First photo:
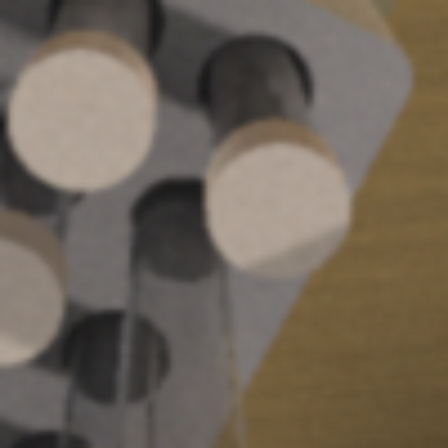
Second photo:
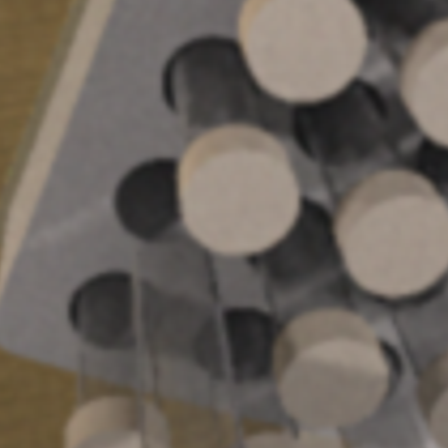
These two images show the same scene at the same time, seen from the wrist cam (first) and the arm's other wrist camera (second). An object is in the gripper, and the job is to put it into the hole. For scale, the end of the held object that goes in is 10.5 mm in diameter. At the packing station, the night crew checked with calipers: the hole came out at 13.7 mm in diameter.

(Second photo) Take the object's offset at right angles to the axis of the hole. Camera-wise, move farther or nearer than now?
Nearer
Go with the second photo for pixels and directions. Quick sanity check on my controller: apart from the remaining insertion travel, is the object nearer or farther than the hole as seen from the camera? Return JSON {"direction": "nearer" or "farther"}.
{"direction": "farther"}
